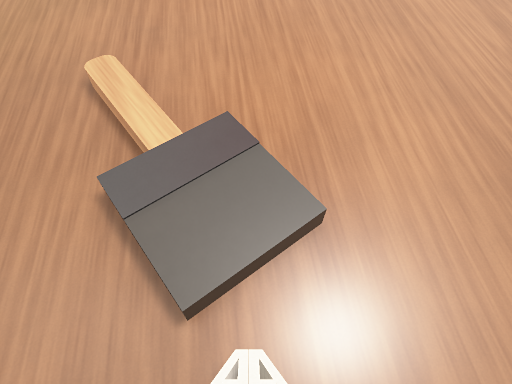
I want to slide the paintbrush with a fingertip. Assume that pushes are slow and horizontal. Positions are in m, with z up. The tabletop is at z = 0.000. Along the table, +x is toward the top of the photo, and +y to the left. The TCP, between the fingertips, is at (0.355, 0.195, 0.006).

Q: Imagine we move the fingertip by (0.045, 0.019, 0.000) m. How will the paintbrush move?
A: It slides along with almost no turn.

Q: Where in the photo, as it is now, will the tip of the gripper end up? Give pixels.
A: (202, 239)

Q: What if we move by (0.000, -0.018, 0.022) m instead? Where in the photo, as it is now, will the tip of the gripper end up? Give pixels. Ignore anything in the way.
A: (314, 348)

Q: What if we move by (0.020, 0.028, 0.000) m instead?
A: (171, 301)
